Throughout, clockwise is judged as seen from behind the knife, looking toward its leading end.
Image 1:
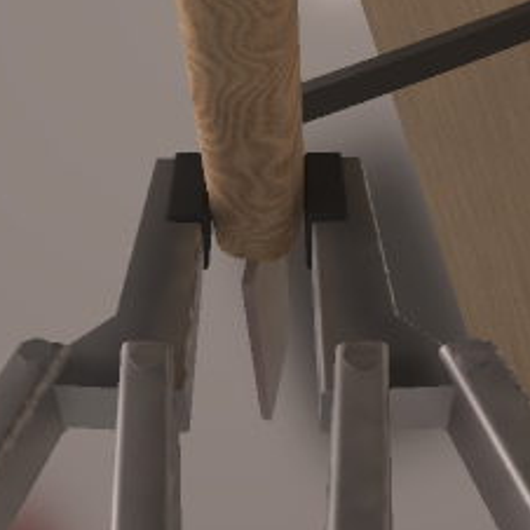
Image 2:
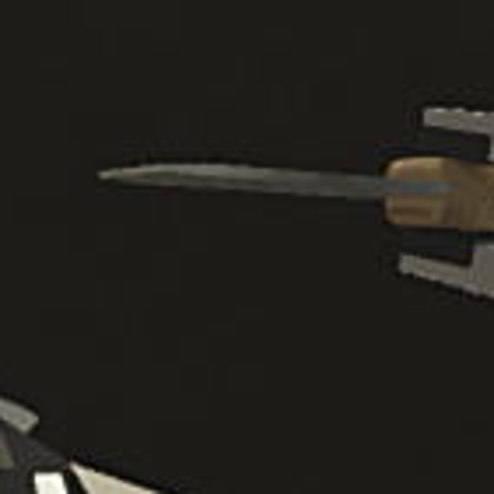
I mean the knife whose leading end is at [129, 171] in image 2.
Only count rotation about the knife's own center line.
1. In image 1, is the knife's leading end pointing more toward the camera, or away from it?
away
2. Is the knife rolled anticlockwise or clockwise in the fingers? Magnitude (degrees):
11° clockwise
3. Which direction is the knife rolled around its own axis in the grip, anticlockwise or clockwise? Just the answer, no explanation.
clockwise
